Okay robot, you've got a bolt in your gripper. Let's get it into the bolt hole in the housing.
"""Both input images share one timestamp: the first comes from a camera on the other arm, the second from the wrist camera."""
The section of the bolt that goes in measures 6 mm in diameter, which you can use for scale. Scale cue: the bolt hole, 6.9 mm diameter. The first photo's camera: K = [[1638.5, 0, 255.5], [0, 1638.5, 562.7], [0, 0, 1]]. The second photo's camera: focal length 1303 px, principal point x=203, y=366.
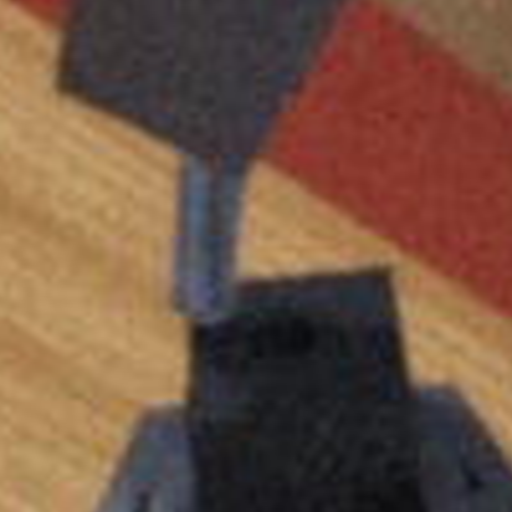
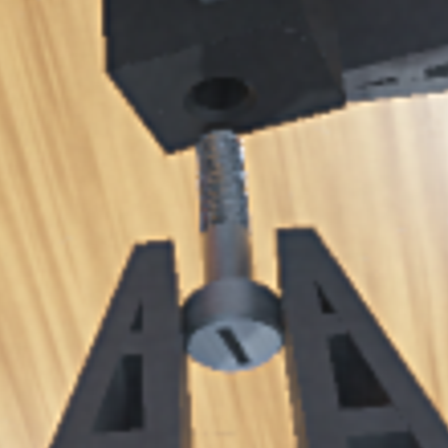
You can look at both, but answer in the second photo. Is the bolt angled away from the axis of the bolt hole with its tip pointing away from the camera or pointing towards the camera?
Away
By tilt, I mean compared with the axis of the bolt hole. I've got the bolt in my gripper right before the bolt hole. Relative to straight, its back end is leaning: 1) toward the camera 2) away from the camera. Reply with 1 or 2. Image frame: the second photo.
1
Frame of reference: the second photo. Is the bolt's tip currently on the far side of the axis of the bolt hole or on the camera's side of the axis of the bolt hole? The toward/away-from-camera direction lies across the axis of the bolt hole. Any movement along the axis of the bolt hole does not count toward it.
Far side
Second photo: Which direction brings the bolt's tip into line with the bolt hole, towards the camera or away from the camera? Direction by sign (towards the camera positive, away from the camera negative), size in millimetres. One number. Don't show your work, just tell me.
7.4
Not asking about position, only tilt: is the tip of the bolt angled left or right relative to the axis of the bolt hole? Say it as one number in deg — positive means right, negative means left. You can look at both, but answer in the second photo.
1
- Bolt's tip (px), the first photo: x=200, y=306
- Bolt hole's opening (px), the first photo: x=281, y=330
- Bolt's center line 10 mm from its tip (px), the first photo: x=208, y=205
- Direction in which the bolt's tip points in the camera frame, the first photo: [-0.09, 0.76, 0.65]
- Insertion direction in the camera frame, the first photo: [0.08, 0.78, 0.62]
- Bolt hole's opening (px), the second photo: x=220, y=99
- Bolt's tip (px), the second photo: x=219, y=146
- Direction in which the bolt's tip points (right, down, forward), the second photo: [-0.05, -0.83, 0.56]
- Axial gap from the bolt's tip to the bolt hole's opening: 1.6 mm
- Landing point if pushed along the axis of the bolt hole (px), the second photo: x=218, y=135
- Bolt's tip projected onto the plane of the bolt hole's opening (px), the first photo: x=202, y=321
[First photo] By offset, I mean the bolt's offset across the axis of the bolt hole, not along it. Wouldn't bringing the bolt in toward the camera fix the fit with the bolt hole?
Yes
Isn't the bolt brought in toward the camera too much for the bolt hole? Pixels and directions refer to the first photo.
No
